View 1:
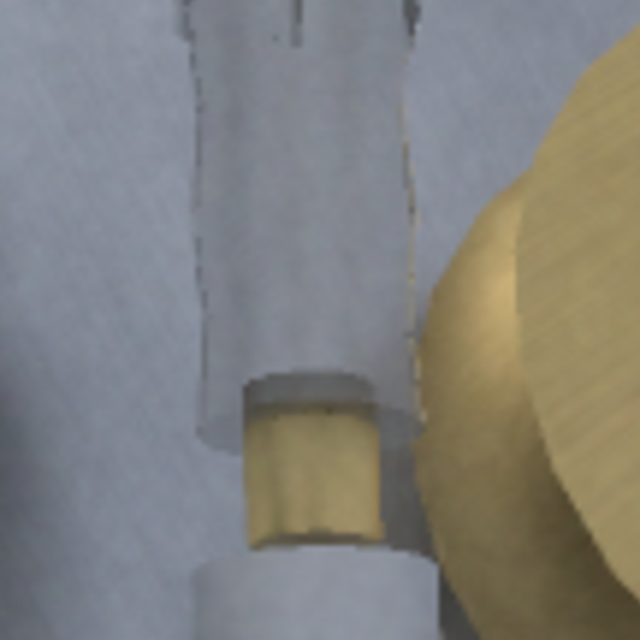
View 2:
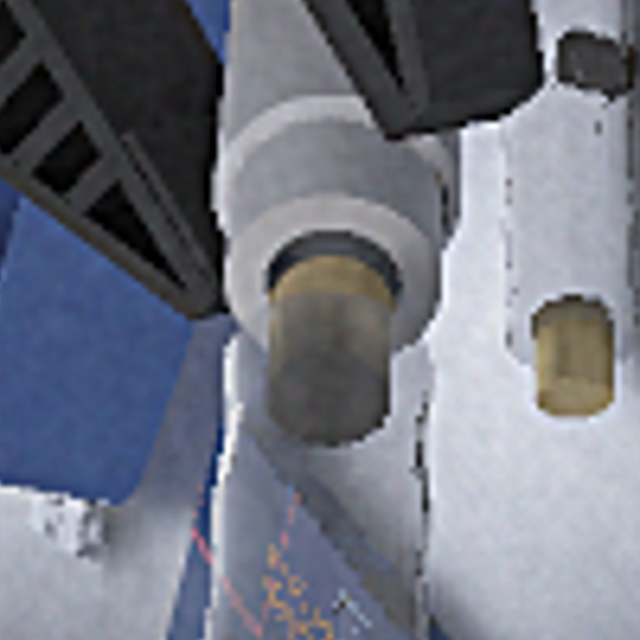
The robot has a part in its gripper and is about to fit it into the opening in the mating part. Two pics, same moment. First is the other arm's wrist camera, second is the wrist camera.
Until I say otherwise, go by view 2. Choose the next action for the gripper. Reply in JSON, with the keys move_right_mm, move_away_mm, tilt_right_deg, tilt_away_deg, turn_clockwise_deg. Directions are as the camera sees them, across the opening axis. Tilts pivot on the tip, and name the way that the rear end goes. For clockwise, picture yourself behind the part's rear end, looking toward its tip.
{"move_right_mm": 0.0, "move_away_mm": 0.0, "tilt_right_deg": 0, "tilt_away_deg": 0, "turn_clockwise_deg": 0}
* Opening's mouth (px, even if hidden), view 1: (314, 572)
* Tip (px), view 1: (313, 546)
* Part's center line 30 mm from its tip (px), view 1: (301, 132)
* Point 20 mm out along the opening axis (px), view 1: (306, 295)
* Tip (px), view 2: (332, 301)
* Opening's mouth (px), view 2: (333, 285)
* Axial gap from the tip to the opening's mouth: 0.0019 m
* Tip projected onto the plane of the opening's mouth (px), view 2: (333, 285)
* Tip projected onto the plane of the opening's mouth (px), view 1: (314, 572)
